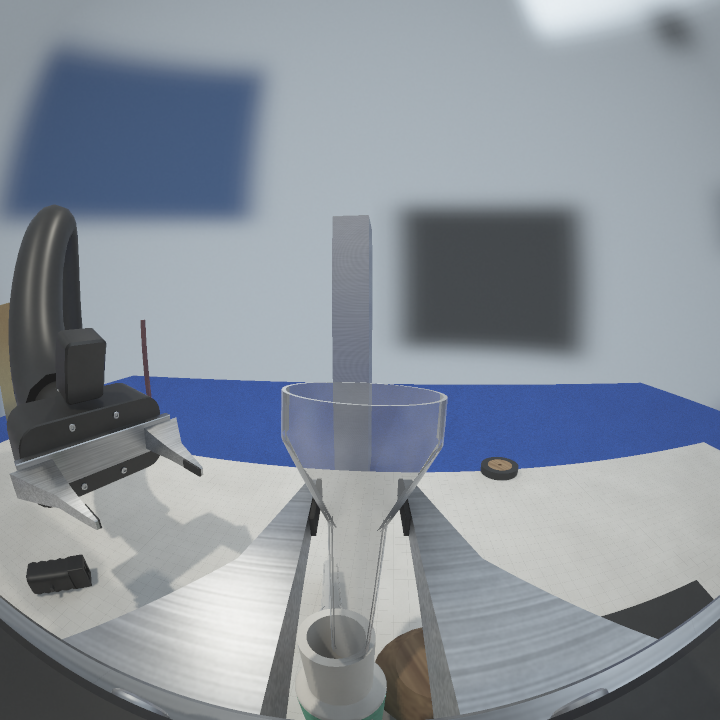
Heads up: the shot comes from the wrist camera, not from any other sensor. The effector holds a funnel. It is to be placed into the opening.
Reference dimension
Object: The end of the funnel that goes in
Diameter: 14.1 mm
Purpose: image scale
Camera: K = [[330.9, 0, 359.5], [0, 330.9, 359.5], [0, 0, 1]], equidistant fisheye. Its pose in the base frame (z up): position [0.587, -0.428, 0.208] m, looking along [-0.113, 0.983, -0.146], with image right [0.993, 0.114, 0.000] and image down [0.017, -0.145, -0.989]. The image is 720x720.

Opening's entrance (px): [336, 635]
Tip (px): [350, 645]
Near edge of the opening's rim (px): [337, 658]
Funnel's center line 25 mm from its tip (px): [353, 590]
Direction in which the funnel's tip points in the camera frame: [-0.05, 1.00, 0.04]
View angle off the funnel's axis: 38 degrees
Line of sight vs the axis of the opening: 34 degrees
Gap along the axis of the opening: 1.0 mm
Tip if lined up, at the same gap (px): [335, 634]
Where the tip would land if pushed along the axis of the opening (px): [350, 646]
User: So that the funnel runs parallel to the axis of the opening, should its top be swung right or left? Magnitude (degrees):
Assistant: 3 degrees left
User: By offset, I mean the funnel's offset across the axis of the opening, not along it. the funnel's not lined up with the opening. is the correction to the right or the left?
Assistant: to the left
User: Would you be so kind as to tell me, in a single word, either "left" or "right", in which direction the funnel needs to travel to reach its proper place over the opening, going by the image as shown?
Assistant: left
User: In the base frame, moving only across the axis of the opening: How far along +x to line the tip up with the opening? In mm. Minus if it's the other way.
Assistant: -5.0
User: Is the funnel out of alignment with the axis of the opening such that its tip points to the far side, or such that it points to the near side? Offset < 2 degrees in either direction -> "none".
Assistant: Near side
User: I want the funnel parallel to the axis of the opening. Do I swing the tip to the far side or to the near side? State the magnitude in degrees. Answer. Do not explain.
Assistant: 6 degrees to the far side
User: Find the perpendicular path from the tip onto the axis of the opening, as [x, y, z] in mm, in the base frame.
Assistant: [-5.0, 3.9, 0.0]
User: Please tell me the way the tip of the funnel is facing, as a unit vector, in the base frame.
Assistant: [-0.04, -0.11, -0.99]
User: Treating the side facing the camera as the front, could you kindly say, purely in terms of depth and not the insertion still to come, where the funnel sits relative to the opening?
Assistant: In front of it
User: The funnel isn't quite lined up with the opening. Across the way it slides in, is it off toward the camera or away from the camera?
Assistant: toward
